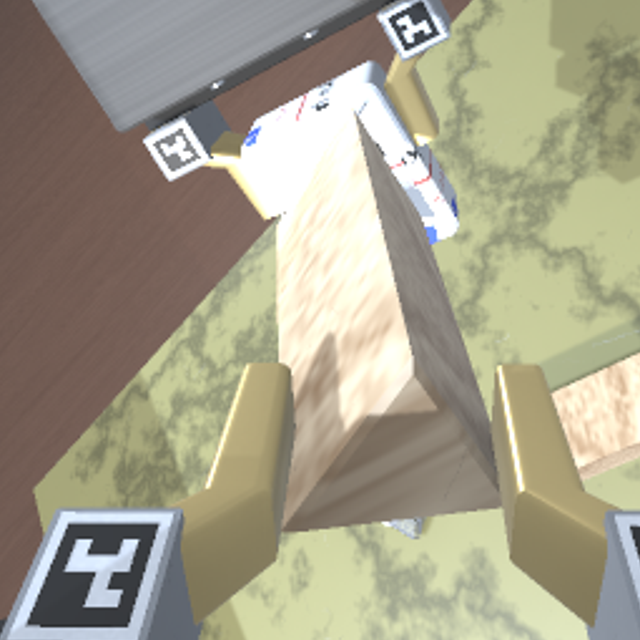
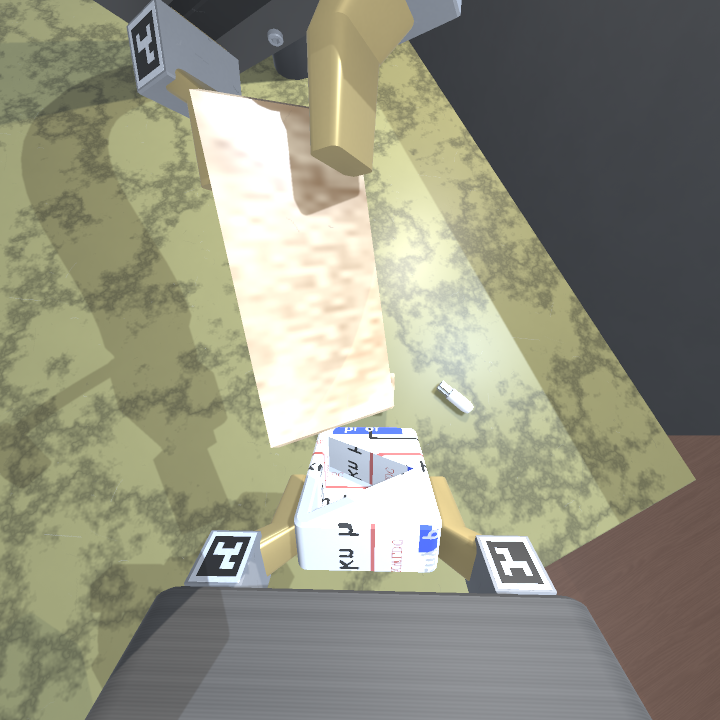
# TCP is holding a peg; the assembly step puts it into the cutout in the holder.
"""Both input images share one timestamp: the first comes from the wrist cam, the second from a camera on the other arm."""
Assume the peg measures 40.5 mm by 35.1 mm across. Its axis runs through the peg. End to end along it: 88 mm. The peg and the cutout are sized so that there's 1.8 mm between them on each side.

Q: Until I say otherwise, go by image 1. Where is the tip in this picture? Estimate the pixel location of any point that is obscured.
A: (350, 183)
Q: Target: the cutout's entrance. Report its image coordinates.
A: (366, 180)
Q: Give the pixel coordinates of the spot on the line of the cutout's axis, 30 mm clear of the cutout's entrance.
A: (359, 233)
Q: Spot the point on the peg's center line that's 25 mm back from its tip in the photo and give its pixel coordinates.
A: (361, 238)
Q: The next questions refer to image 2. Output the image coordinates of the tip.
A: (326, 417)
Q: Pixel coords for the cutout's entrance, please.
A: (351, 465)
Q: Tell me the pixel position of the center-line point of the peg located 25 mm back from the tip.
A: (313, 345)
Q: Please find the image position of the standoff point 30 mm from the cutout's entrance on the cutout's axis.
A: (350, 404)
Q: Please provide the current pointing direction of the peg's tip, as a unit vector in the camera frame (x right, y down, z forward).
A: [0.15, 0.97, 0.19]
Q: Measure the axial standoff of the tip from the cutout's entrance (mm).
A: 33.6
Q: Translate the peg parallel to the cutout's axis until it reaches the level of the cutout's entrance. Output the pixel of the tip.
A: (330, 495)
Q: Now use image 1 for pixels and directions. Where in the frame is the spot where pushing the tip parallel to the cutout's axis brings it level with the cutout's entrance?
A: (360, 130)
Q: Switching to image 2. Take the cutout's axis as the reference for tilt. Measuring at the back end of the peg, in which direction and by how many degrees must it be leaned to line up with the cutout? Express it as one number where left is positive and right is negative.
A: -7°
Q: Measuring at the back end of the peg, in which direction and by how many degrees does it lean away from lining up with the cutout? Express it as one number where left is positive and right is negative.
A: +7°
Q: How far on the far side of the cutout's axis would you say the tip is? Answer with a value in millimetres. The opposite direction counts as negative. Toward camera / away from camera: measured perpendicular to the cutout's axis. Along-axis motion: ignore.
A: -15.9
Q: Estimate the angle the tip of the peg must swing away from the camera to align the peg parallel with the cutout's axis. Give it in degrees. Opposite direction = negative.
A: 8
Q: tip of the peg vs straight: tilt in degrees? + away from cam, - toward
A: -8°
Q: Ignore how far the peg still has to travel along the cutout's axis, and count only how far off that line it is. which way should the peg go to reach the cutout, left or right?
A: right
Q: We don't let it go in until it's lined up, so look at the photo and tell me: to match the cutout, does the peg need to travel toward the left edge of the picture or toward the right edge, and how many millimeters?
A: Toward the right edge, 9.1 mm
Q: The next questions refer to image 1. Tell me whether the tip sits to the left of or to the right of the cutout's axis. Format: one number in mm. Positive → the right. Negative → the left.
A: -4.6
